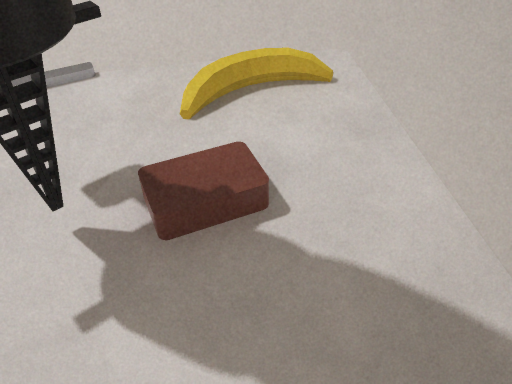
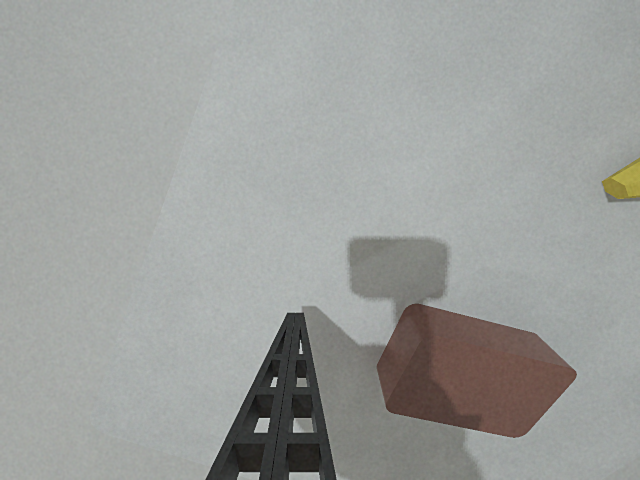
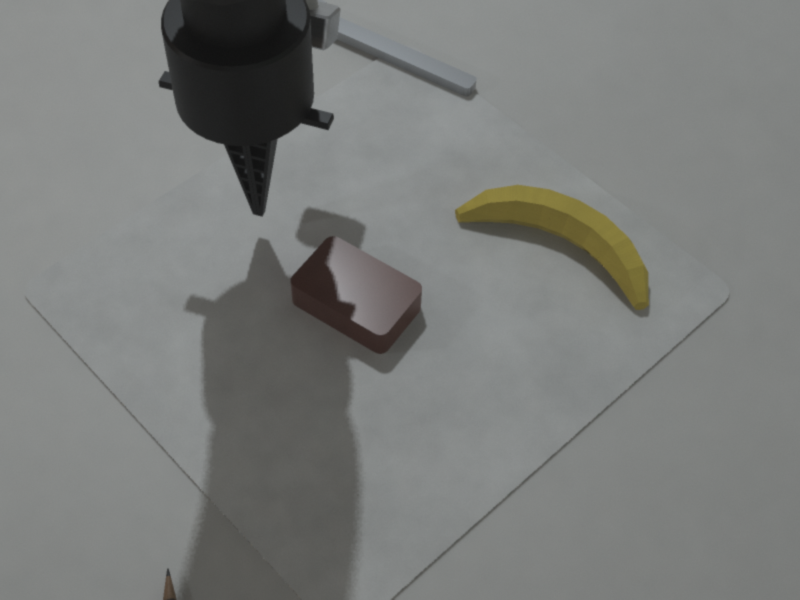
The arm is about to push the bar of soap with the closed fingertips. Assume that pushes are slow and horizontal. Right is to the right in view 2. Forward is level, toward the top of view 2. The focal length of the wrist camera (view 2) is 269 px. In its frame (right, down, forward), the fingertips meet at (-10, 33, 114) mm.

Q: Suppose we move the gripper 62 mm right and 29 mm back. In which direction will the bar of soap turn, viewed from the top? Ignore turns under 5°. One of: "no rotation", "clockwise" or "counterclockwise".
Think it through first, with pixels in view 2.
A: The push goes from (295, 317) to (430, 367).
In view 2, it goes mostly right.
The center of mass is at (466, 371). Projected to the push's height, it's at (473, 383).
The push's line passes through the center of mass.
Pushing right, through the center of mass, slides it with almost no turn.
Answer: no rotation
